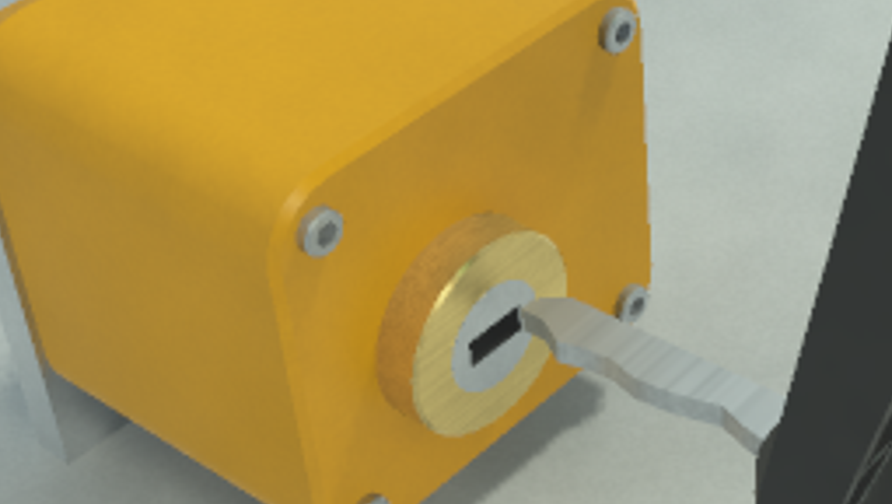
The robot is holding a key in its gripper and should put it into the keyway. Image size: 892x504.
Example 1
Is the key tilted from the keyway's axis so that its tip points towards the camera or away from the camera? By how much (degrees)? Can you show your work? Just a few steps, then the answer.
Tip at (528, 314)
30 mm back along its center line: (770, 429)
If it were straight, that would be at (762, 438)
The difference has a component of 3.0 px away from the camera
At about 4.47 px/mm, that's 3.0 / 4.47 = 0.7 mm
Its rear end leans asin(0.7 / 30) = 1° that way, so its tip points towards the camera
So: Towards, 1°

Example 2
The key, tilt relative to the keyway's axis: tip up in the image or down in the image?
Down

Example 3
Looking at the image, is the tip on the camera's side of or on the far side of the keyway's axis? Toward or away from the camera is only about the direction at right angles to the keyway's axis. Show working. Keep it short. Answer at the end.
Tip at (528, 314), keyway at (495, 336)
Gap along the axis ≈ 3.2 mm
Pushed straight in, it lands at (505, 301)
Its miss has a component of 7.6 px towards the camera
Scale that way ≈ 5.38 px/mm
Offset = 7.6 / 5.38 = 1.4 mm
So: Camera's side

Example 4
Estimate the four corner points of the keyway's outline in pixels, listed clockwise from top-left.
(468, 343), (518, 304), (520, 329), (471, 368)

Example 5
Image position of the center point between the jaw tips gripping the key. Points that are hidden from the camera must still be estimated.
(851, 496)

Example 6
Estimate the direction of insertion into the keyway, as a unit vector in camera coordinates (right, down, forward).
[-0.82, -0.39, 0.42]

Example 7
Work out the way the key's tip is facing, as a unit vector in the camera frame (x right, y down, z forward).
[-0.84, -0.36, 0.40]

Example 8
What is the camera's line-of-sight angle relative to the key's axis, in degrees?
59°

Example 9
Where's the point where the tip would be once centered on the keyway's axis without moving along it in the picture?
(517, 348)
